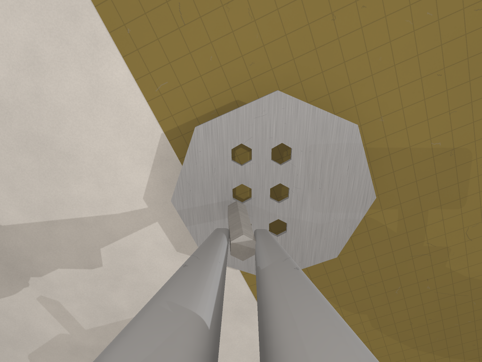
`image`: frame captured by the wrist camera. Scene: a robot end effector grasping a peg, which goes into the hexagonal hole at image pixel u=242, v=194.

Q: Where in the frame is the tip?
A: [236, 210]
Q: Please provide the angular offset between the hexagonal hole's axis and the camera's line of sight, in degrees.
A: 25
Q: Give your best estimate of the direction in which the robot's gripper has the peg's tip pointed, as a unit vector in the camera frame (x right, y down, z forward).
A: [-0.08, -0.23, 0.97]
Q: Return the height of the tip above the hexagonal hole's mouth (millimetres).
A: 4.3
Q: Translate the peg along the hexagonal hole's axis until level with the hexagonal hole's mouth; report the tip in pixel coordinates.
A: [236, 206]
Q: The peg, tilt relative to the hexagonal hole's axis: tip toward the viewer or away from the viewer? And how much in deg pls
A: 9 deg away
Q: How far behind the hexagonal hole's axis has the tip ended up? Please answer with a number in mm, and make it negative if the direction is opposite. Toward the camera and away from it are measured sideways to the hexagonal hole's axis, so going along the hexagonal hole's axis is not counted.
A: 7.2
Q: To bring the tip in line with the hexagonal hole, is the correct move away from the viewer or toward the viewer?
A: toward
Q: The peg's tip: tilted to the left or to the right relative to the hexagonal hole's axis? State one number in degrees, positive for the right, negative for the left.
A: -4
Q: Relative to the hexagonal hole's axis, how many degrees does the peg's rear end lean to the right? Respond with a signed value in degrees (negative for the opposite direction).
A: 4
